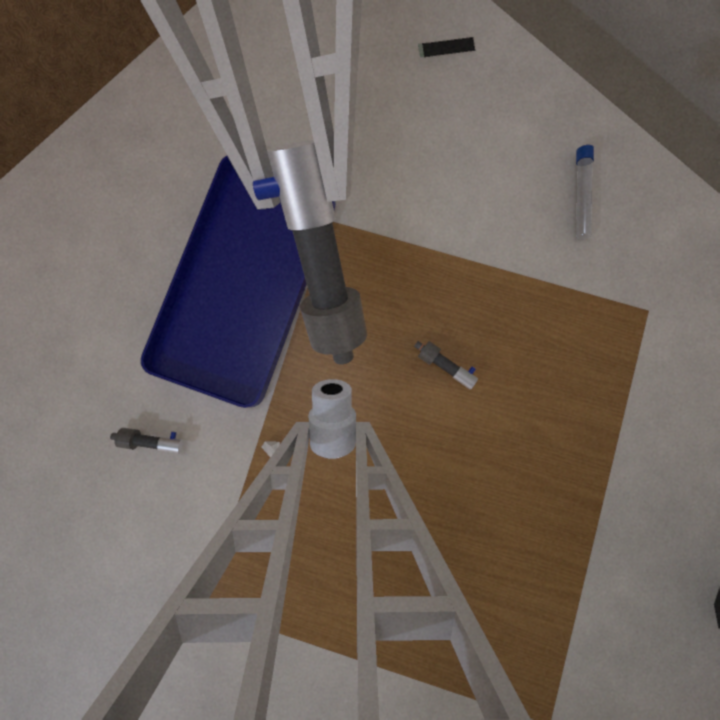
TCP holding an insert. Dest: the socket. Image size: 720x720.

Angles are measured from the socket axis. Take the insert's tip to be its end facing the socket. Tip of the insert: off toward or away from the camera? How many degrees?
Away, 7°
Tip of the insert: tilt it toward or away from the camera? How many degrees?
Toward, 7°
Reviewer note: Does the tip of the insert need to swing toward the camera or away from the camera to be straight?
The tip needs to swing 7° toward the camera.
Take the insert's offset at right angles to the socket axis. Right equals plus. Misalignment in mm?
4.1 mm
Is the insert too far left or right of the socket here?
right
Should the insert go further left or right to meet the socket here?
left
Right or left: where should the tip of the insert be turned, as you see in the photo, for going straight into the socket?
left
